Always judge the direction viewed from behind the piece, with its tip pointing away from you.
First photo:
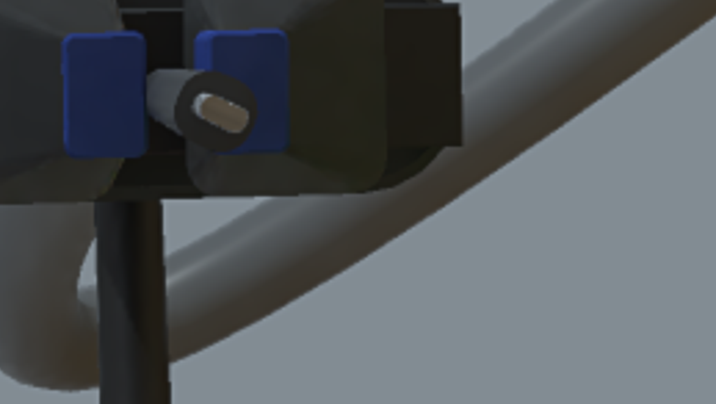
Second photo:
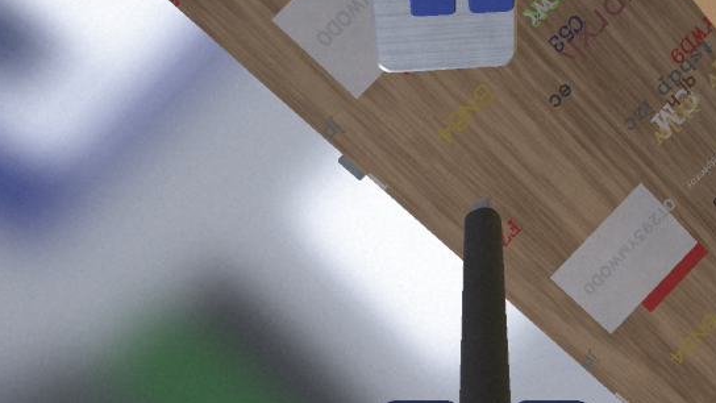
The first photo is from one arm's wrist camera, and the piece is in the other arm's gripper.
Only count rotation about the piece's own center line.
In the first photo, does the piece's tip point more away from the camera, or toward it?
Toward
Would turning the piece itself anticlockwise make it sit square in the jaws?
No
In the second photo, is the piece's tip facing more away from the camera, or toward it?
Away
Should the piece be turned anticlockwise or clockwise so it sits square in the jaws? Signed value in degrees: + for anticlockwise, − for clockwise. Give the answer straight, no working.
-26
